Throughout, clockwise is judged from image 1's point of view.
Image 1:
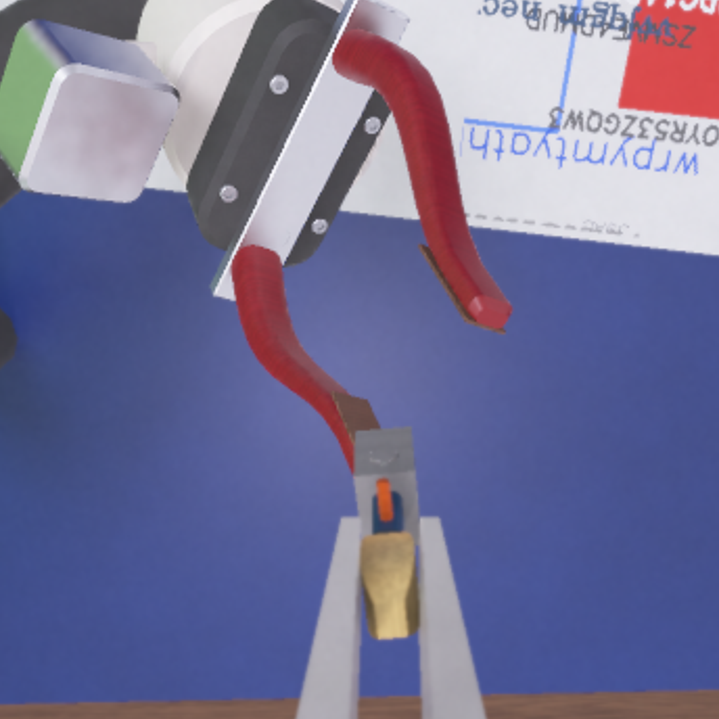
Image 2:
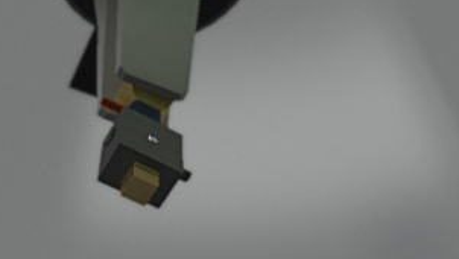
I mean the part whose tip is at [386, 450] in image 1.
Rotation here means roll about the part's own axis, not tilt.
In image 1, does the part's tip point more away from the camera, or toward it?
Away
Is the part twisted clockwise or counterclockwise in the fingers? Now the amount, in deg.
6 degrees counterclockwise
